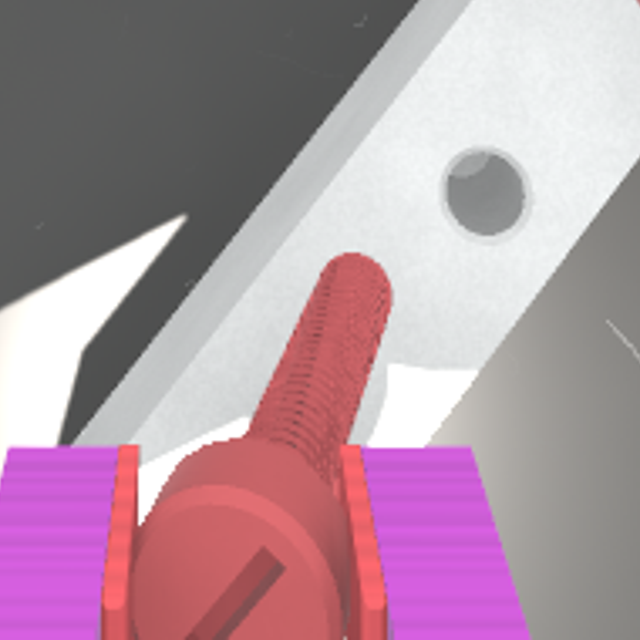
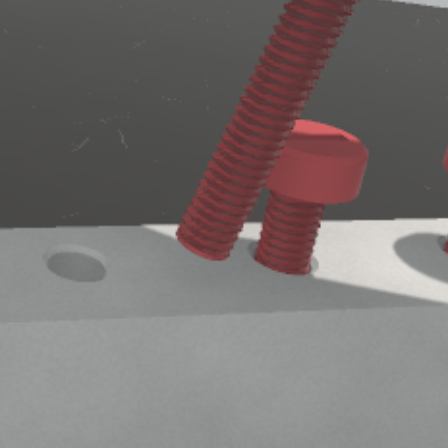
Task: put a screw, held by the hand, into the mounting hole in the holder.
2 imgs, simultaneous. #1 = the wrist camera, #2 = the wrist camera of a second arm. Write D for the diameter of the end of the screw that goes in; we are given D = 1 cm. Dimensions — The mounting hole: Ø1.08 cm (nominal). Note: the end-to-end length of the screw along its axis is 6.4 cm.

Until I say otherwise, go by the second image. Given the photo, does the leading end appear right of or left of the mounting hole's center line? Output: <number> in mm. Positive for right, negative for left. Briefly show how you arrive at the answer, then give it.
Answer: Leading end at (201, 245), mounting hole at (77, 262)
Gap along the axis ≈ 7.6 mm
Pushed straight in, it lands at (193, 281)
Its miss has a component of 118.1 px right
Scale that way ≈ 5.69 px/mm
Offset = 118.1 / 5.69 = 20.8 mm
Answer: +20.8
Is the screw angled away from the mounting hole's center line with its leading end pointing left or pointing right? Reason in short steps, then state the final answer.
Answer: Leading end at (201, 245)
30 mm back along its center line: (274, 97)
If it were straight, that would be at (234, 88)
The difference has a component of 41.9 px right
At about 6.49 px/mm, that's 41.9 / 6.49 = 6.5 mm
Its tail end leans asin(6.5 / 30) = 13° that way, so its leading end points left
Answer: Left
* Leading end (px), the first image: (356, 289)
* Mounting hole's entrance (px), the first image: (485, 195)
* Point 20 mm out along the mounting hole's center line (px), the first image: (504, 232)
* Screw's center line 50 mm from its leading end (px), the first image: (267, 511)
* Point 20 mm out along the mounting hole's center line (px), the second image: (91, 165)
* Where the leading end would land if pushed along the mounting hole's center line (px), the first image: (355, 272)
